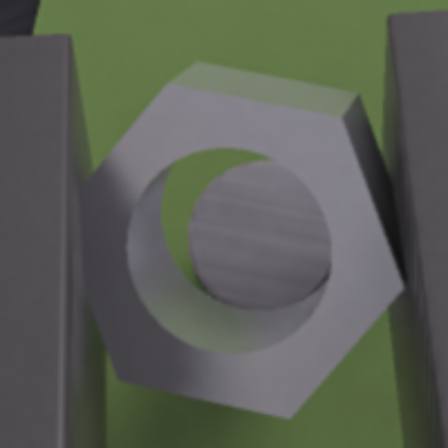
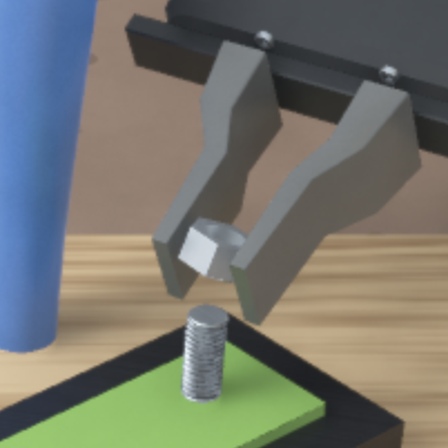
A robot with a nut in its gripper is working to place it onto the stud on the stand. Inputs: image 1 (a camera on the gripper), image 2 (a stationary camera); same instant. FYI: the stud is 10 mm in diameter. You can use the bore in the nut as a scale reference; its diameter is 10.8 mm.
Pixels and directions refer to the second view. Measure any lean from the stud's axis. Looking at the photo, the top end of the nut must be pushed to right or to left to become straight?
left
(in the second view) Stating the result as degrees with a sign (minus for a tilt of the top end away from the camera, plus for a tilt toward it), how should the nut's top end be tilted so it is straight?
+12.4°
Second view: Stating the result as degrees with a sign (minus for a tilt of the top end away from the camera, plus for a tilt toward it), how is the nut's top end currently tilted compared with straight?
-12.4°
